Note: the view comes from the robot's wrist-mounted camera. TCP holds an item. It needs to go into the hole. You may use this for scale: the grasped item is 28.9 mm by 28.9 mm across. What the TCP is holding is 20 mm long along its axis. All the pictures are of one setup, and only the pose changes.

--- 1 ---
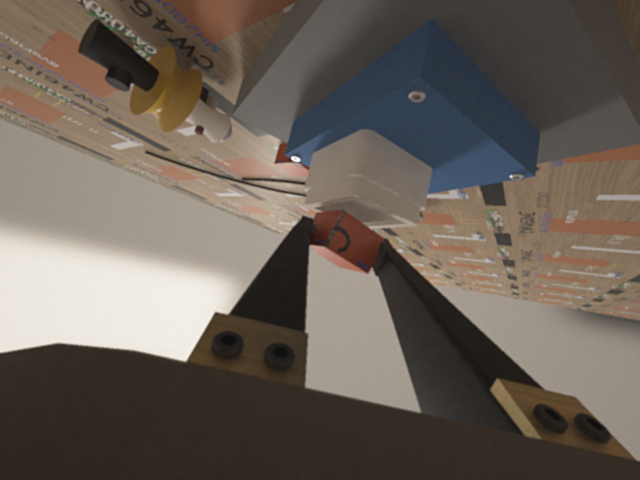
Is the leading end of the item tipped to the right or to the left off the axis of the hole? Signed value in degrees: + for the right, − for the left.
13
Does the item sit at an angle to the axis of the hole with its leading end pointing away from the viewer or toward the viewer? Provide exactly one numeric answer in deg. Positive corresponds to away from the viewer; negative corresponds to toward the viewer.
4
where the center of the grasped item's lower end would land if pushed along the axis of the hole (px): [351, 214]

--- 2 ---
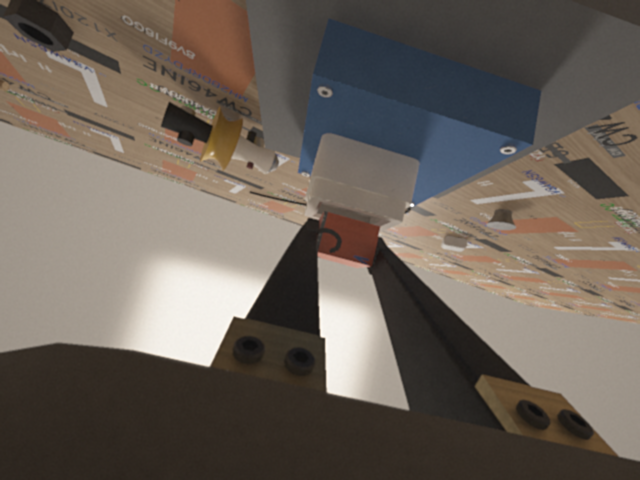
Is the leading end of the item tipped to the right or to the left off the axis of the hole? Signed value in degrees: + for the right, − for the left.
0
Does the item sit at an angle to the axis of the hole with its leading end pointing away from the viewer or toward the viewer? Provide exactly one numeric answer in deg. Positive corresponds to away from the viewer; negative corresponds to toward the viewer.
0
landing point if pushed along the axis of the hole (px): [347, 218]

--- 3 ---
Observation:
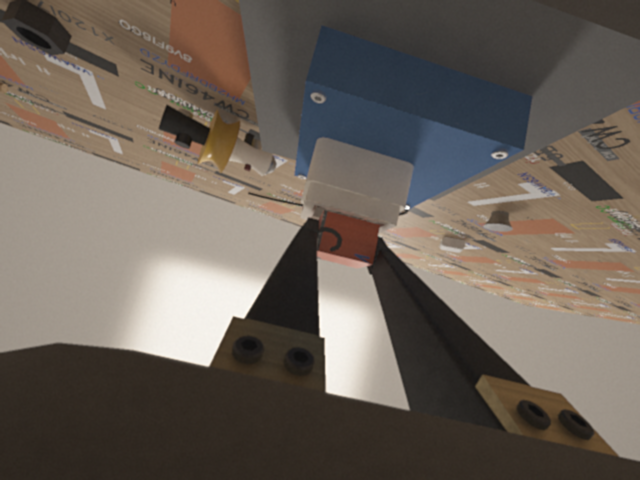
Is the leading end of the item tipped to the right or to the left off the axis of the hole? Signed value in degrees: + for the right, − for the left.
-1
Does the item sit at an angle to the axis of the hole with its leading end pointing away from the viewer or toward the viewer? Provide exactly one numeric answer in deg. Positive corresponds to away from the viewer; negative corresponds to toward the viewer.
2
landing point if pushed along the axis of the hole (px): [346, 221]

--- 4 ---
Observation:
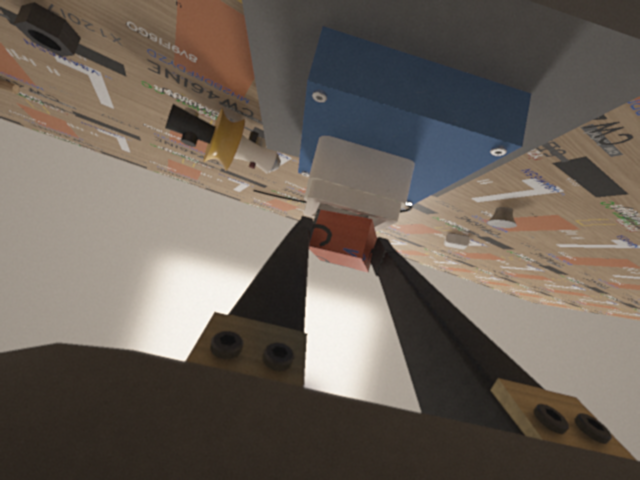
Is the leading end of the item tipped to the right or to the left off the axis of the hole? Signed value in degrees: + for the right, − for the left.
3
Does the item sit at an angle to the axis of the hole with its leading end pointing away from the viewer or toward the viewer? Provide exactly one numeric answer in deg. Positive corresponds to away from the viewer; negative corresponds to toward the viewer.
7
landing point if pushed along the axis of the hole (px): [350, 217]

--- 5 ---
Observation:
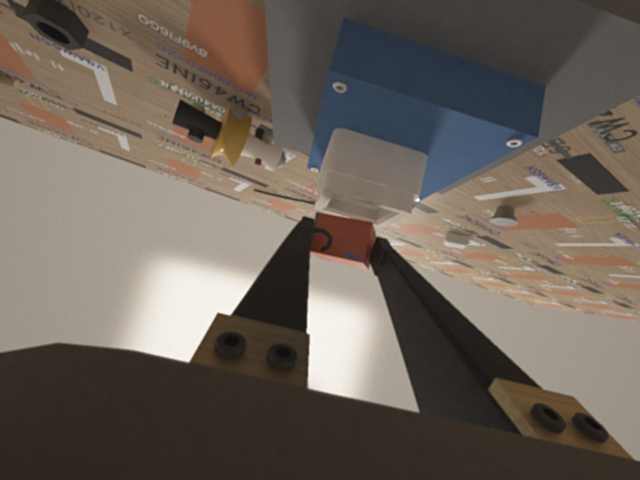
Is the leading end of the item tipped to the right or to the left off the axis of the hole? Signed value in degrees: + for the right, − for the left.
0
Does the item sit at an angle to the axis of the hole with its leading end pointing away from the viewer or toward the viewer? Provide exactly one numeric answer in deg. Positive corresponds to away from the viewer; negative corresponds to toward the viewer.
0
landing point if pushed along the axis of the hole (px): [352, 207]

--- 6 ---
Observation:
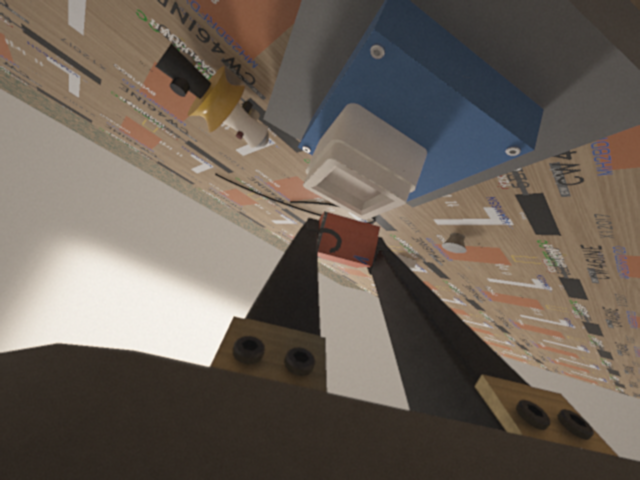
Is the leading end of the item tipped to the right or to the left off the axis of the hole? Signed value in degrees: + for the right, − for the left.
-8
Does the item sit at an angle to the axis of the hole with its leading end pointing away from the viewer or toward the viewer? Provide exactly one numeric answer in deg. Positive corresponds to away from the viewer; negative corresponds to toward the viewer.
-7
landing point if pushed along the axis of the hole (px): [356, 197]

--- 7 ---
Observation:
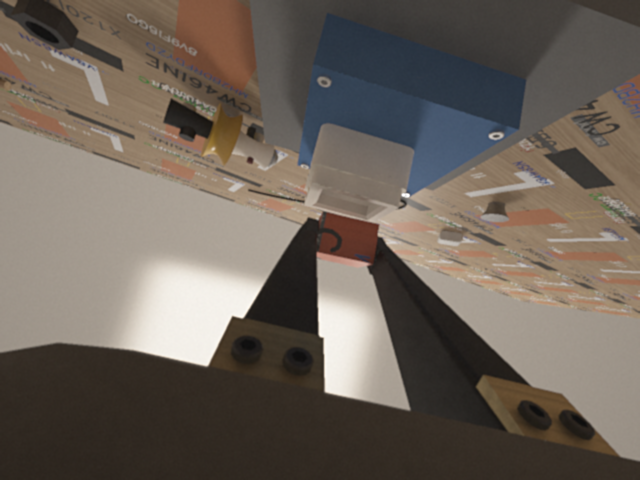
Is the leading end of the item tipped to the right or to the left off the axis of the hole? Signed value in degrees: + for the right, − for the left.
-2
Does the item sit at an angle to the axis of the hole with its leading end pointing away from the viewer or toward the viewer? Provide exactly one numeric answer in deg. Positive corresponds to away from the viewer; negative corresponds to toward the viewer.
1
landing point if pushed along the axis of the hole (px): [349, 204]

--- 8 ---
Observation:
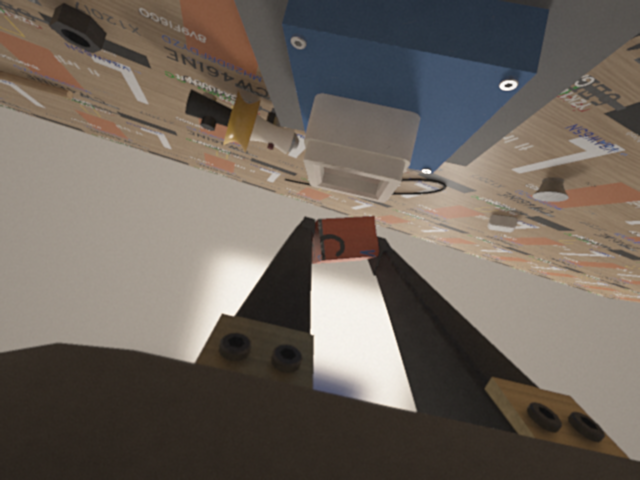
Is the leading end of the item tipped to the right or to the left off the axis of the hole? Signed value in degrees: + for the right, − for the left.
-19
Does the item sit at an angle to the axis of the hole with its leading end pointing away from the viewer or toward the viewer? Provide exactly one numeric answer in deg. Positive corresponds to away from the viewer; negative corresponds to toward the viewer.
2
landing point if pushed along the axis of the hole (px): [348, 186]
